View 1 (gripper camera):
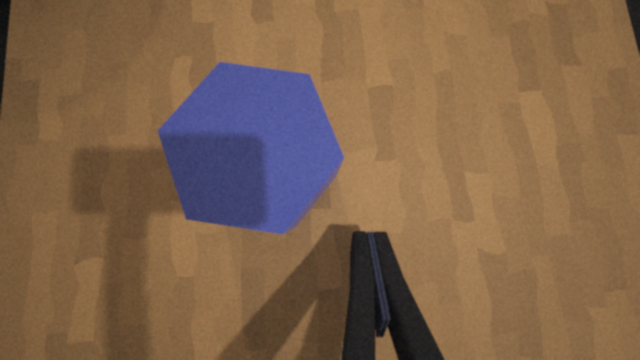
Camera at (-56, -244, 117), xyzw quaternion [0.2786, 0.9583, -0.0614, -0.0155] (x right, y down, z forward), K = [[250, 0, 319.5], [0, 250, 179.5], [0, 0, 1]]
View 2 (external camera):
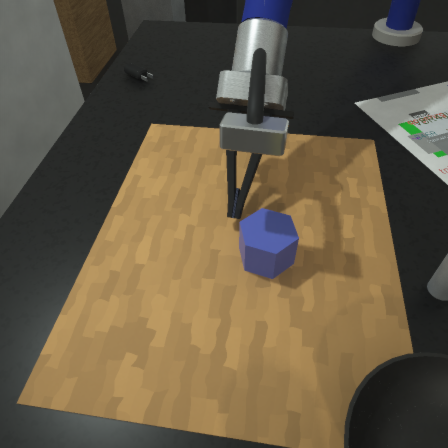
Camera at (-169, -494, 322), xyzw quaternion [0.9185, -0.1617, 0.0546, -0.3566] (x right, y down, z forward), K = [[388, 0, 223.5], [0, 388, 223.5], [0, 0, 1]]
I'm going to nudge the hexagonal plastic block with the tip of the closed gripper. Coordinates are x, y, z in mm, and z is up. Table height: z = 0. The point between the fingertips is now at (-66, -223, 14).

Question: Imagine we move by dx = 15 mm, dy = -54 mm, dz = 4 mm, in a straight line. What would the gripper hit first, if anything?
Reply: The hexagonal plastic block

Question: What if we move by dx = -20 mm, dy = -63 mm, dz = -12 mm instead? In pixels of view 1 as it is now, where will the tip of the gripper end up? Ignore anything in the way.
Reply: (326, 103)

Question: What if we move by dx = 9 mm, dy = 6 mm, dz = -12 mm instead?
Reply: (353, 261)
